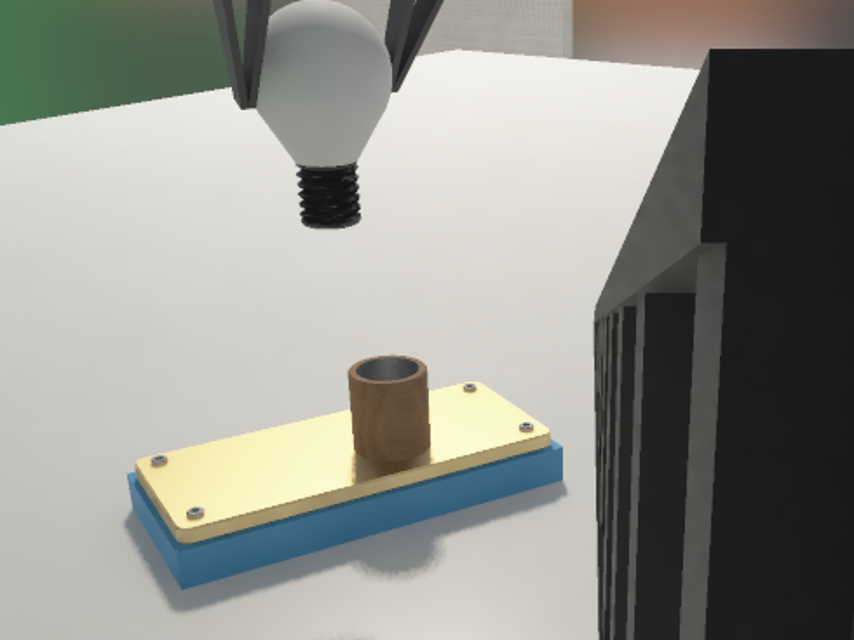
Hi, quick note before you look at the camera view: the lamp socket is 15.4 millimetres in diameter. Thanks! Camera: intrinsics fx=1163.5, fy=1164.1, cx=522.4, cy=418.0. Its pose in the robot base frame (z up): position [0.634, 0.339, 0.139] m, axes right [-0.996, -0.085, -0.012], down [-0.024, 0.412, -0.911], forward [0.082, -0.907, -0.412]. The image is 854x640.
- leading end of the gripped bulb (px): (331, 221)
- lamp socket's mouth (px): (387, 369)
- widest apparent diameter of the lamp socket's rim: 63 px
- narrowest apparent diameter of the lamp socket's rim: 23 px
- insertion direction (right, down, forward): [0.01, 0.91, 0.41]
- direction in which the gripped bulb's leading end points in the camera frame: [0.01, 0.91, 0.42]
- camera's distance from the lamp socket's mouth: 28.6 cm
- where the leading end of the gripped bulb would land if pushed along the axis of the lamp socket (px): (344, 378)
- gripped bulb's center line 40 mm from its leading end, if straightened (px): (316, 36)
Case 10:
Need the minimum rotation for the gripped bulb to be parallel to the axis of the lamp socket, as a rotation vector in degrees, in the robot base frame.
[1, 0, 0]
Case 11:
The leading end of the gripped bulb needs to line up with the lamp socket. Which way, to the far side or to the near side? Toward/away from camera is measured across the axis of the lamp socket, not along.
far side
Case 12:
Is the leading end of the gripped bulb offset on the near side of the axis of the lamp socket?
yes
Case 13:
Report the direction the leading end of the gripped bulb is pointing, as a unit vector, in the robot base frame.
[0.01, -0.01, -1.00]
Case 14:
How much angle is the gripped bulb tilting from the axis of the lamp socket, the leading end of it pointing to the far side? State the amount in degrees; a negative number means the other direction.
1
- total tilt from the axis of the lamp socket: 1°
